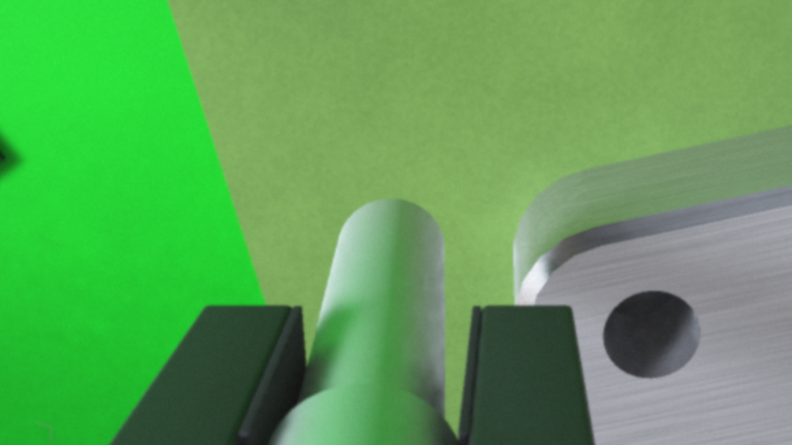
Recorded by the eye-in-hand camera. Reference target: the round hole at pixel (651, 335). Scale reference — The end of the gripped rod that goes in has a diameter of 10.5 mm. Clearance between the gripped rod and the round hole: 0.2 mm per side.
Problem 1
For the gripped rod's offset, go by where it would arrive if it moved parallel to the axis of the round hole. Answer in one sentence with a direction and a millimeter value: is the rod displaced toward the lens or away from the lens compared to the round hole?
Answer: It is displaced 16.2 mm toward the lens.
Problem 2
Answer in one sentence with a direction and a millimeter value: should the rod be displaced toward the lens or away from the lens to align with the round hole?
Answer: It should be displaced 16.2 mm away from the lens.
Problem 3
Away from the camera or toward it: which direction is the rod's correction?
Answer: Away from the camera.
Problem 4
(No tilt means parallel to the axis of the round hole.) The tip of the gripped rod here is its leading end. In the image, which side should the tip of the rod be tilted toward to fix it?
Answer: Right
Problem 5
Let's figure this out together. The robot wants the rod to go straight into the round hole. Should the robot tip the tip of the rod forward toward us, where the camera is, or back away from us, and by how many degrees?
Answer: Forward toward us, 2.2 degrees.
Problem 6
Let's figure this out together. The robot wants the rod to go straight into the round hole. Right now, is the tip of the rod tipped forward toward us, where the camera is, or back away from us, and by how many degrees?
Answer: Back away from us, 2.2 degrees.
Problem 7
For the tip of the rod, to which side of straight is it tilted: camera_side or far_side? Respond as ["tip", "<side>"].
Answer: ["tip", "far_side"]
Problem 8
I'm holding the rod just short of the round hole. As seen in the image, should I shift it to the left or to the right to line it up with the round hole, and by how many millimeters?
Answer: To the right, 26.8 mm
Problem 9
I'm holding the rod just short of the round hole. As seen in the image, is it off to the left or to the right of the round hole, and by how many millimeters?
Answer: To the left, 26.8 mm
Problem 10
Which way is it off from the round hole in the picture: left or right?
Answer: Left
